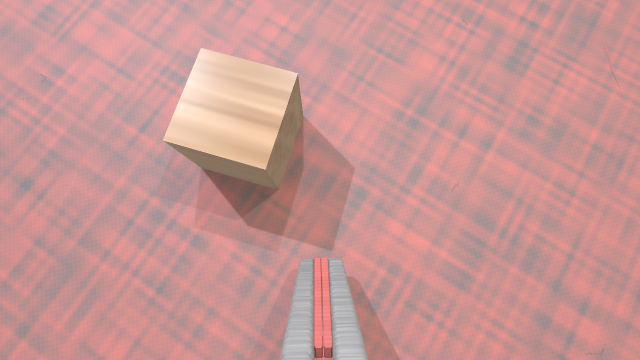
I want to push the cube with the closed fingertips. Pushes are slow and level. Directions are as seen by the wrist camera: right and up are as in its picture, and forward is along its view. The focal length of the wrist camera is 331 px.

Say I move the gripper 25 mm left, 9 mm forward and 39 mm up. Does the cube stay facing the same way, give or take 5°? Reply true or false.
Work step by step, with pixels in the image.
The push goes from [321, 262] to [261, 161].
In the image, it goes mostly up.
The center of mass is at [243, 125]. Projected to the push's height, it's at [248, 134].
The push's line passes through the center of mass.
Pushing up, through the center of mass, slides it with almost no turn.
Answer: true

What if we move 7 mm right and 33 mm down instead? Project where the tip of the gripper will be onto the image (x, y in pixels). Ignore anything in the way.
[338, 348]

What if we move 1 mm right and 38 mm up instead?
[322, 164]
